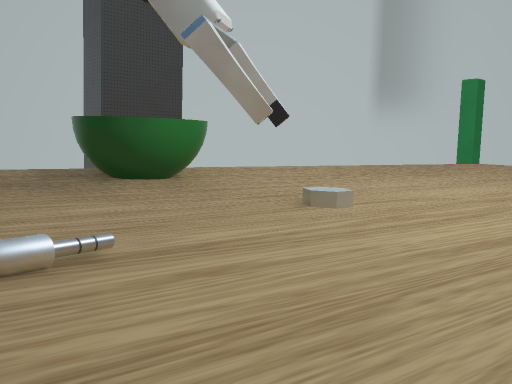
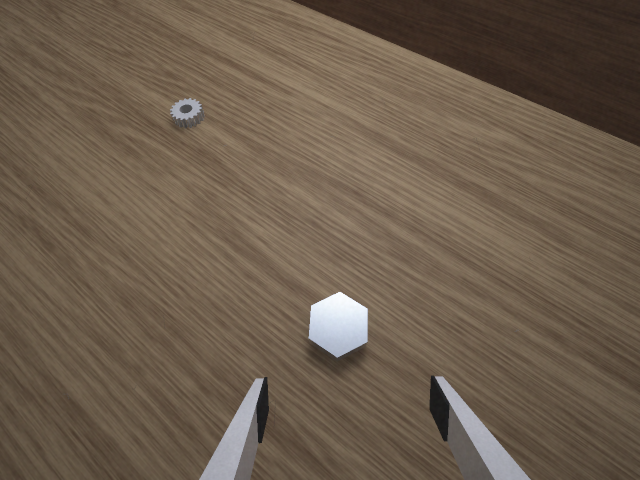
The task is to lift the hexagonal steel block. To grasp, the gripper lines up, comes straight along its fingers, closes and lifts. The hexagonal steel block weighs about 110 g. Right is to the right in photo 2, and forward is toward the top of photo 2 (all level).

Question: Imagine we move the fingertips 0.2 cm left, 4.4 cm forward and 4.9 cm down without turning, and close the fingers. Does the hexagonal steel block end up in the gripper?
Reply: No.

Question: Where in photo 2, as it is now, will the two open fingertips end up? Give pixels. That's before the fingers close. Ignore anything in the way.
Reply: [281, 323] and [394, 322]

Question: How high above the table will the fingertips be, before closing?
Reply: 1.8 cm

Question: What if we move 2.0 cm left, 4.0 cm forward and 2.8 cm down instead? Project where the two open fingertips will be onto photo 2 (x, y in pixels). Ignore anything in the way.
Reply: [244, 318] and [368, 316]

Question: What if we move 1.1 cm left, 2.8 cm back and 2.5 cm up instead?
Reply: [216, 479] and [429, 478]

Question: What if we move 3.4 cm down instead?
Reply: [277, 401] and [412, 399]

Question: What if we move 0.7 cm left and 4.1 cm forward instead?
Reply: [259, 300] and [401, 298]

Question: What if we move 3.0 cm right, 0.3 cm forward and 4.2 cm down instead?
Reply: [338, 397] and [467, 395]

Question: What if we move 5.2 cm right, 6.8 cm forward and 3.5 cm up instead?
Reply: [391, 208] and [550, 206]
